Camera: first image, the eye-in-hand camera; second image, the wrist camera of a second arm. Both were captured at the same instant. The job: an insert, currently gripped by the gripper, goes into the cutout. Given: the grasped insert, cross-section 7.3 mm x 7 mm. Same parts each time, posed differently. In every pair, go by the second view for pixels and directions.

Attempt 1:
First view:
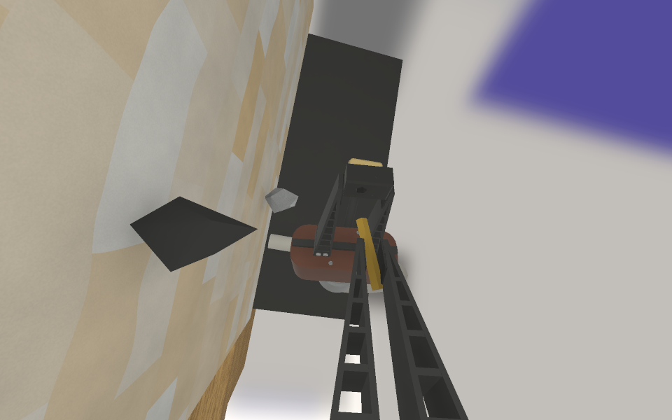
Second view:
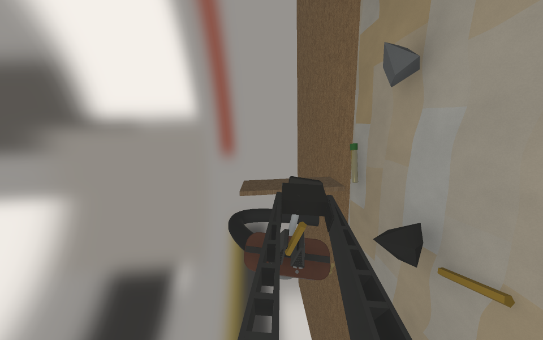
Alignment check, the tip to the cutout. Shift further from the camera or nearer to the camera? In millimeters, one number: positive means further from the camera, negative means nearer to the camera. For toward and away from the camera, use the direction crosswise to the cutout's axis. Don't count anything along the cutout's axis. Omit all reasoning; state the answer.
0

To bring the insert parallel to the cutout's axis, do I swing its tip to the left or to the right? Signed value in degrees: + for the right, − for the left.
-12.2

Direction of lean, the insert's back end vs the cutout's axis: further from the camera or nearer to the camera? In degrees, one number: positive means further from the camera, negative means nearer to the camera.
-4.9

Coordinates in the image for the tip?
(303, 224)

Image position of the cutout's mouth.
(306, 205)

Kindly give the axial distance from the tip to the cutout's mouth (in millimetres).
23 mm

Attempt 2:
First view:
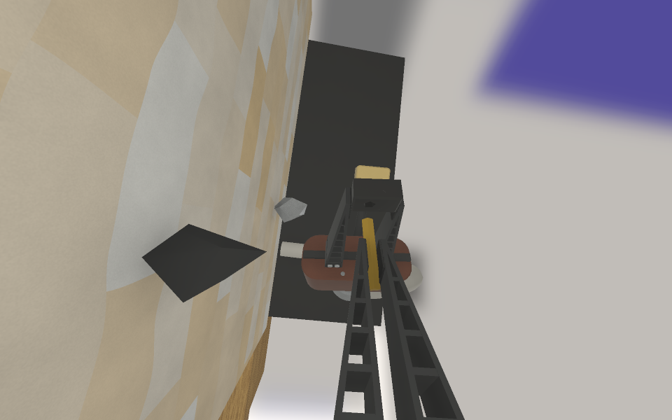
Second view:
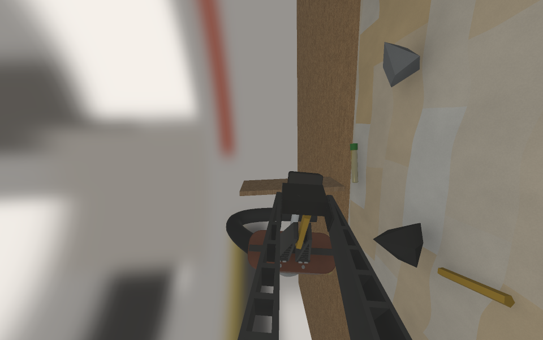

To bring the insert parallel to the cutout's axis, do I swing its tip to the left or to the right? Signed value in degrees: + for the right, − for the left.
-2.6

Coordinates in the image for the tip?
(307, 215)

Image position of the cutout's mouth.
(306, 205)

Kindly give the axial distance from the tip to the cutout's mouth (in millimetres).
12 mm

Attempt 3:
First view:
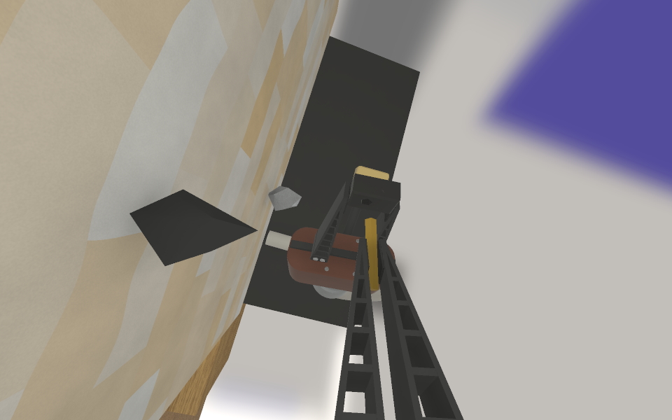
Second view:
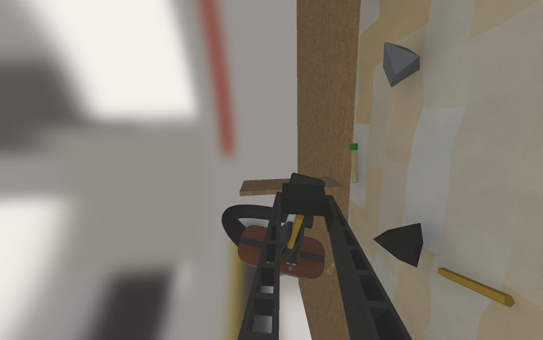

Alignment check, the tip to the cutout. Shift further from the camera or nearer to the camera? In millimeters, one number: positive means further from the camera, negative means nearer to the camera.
0

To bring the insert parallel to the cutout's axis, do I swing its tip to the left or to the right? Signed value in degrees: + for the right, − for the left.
-5.6

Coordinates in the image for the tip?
(299, 216)

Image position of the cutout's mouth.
(306, 205)

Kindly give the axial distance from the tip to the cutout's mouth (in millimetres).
14 mm
